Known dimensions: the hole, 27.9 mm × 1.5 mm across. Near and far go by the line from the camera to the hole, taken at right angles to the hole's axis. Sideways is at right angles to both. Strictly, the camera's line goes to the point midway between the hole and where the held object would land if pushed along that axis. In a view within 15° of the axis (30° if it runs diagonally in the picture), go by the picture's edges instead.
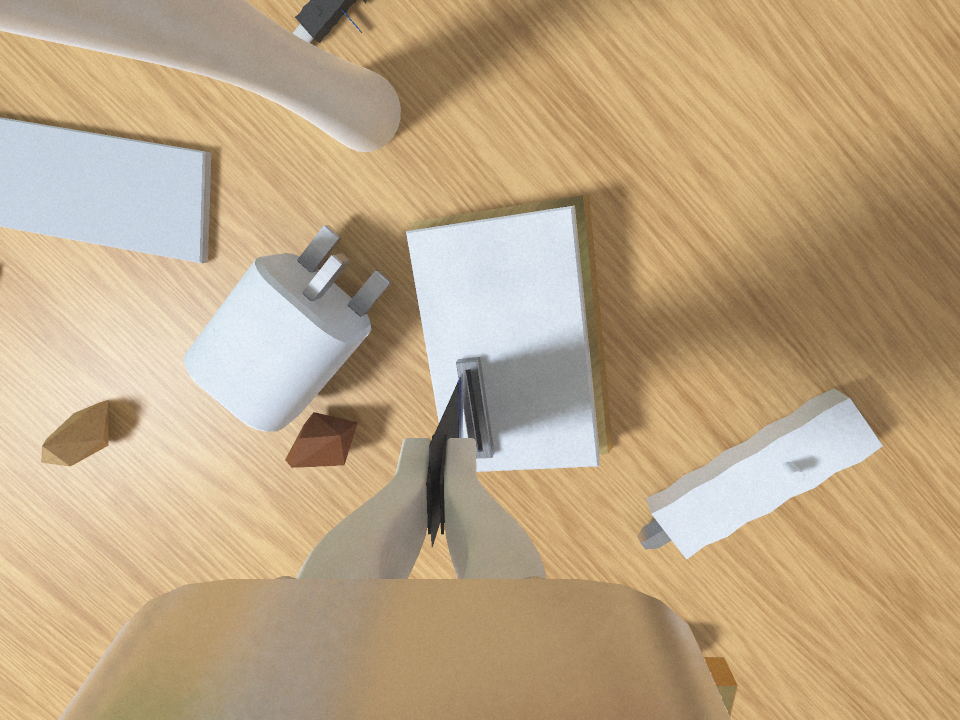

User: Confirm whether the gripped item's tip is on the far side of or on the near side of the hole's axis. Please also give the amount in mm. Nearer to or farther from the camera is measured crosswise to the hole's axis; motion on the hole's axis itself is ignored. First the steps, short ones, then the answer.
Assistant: Leading end at (462, 412), hole at (474, 411)
Gap along the axis ≈ 0.7 mm
Pushed straight in, it lands at (462, 411)
Its miss has a component of 6.1 px to the far side
Scale that way ≈ 2.82 px/mm
Offset = 6.1 / 2.82 = 2.2 mm
So: far side, 2.2 mm

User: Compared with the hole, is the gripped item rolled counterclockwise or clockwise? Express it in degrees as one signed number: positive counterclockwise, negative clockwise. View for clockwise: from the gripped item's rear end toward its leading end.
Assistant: -9

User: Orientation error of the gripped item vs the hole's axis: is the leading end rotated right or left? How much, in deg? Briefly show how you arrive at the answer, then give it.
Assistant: Leading end at (462, 412)
50 mm back along its center line: (434, 488)
If it were straight, that would be at (416, 483)
The difference has a component of 17.5 px right
At about 4.12 px/mm, that's 17.5 / 4.12 = 4.2 mm
Its rear end leans asin(4.2 / 50) = 5° that way, so its leading end points left
So: left, 5 deg
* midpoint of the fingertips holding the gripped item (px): (440, 457)
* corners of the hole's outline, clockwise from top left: (465, 370), (470, 369), (482, 450), (478, 451)
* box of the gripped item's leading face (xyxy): [461, 374, 463, 448]
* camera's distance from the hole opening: 18.7 cm
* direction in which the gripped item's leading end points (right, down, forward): [0.12, -0.29, 0.95]
